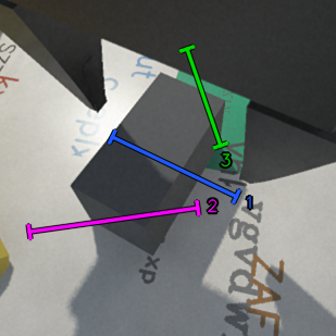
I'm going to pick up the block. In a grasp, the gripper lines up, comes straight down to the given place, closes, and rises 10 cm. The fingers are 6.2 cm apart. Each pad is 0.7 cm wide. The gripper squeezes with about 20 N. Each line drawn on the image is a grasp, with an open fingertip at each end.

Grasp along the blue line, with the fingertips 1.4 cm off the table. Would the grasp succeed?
Yes
